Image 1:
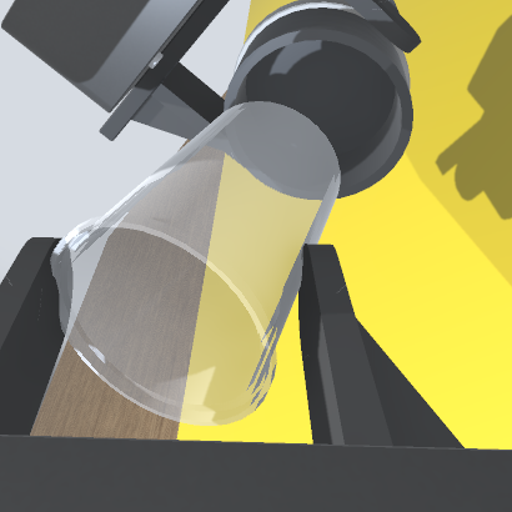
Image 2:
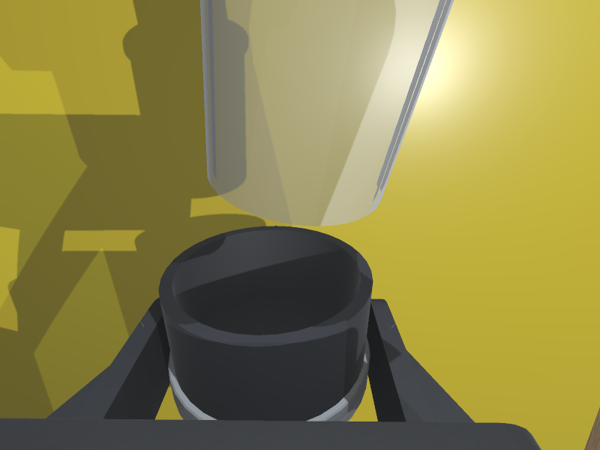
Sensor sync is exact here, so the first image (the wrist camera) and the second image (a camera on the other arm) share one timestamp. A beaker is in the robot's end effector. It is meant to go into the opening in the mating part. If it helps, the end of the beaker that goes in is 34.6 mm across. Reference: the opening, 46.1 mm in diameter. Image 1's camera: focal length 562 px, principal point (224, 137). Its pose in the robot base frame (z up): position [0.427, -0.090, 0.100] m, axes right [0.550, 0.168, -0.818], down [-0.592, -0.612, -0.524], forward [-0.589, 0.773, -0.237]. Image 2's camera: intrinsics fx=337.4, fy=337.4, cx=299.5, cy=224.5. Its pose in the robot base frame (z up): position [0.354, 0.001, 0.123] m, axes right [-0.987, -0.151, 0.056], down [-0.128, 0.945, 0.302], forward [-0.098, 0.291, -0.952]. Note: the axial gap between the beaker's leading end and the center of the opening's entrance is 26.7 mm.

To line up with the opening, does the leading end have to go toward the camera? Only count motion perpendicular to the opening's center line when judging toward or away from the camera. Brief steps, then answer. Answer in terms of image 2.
Image 2: leading end at (296, 175), opening at (268, 269)
Image 1: leading end at (268, 168), opening at (315, 120)
Let g be the gap along the axis, d the offset away from image 2's camera, and s the offset to the right in image 2
s ≈ 6.6 mm
In image 2 it looks 18.4 mm out along the axis: 0.84 g + 0.54 d - 0.02 s = 18.4
In image 1 it looks -9.7 mm across the axis (right is positive): 0.83 d - 0.55 s = -9.7
Solving: g = 26.8 mm, d = -7.3 mm
=> No
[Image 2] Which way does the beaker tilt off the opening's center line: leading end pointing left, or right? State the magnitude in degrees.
Left, 8°
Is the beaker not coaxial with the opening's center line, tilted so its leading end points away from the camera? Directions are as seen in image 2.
Yes
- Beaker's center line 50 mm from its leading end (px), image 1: (168, 307)
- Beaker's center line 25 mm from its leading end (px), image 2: (318, 35)
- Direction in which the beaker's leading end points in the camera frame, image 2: [-0.15, 0.81, 0.57]
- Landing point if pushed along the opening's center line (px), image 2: (296, 285)
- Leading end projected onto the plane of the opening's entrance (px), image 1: (279, 122)
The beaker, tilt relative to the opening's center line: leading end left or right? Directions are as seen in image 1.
Right
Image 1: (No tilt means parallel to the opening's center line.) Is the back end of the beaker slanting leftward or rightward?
It slants leftward.
